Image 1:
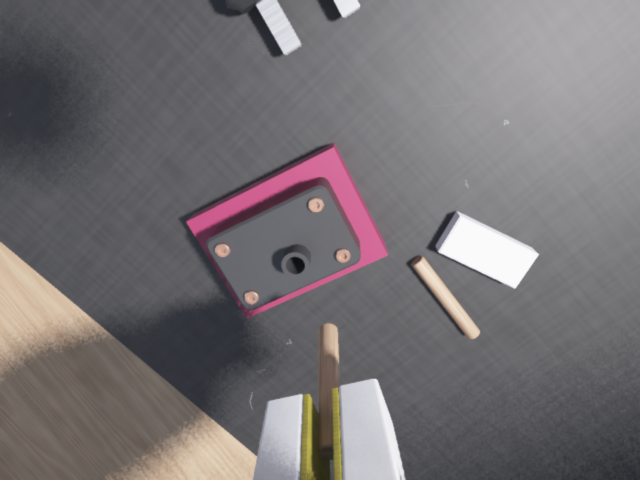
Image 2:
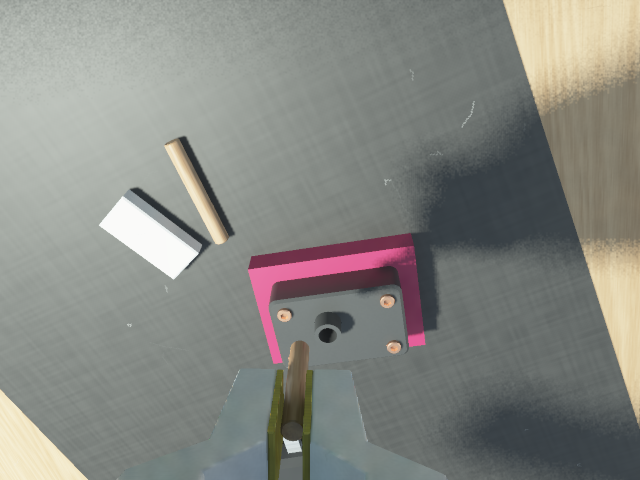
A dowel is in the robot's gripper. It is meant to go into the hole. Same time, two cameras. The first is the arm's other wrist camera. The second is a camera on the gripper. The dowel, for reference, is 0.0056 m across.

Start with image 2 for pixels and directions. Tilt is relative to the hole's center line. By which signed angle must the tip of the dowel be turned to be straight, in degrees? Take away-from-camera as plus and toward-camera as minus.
-11.9°
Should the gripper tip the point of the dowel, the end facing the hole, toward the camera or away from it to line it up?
Toward the camera
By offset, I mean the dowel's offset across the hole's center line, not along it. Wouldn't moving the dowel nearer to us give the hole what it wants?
No
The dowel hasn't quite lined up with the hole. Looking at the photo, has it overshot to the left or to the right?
It has overshot to the left.
